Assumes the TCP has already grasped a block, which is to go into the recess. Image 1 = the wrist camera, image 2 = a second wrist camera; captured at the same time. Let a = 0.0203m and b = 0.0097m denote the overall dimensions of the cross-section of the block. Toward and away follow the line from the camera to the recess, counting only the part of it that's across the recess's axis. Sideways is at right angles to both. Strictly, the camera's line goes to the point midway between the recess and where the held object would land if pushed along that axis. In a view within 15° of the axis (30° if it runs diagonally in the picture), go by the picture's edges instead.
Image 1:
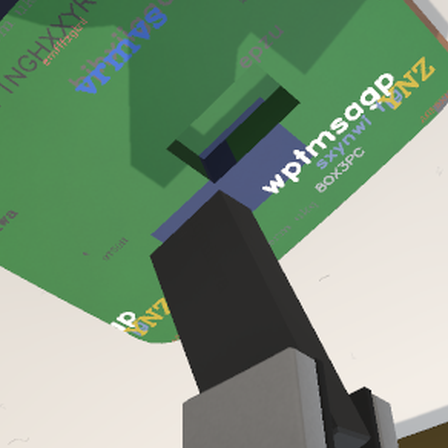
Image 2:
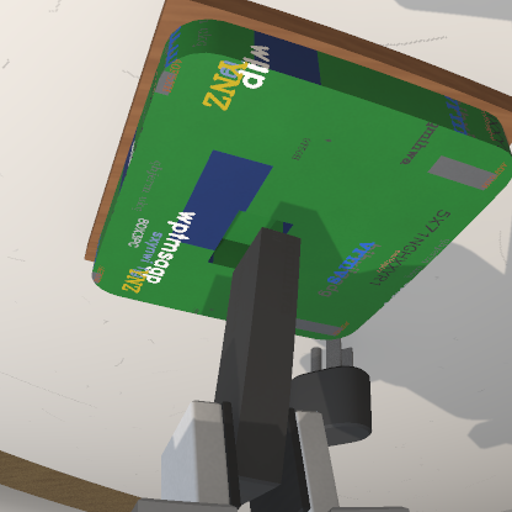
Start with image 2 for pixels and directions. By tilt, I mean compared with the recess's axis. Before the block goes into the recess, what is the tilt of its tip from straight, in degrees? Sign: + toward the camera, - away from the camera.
-2°

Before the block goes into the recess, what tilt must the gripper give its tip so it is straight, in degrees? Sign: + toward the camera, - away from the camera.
+2°

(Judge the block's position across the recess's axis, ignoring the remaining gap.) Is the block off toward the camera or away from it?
toward

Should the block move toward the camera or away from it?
away

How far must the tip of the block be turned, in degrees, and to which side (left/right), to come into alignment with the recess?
4 degrees, left

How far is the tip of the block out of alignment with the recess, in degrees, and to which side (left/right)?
4 degrees, right

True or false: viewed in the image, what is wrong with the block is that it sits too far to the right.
True
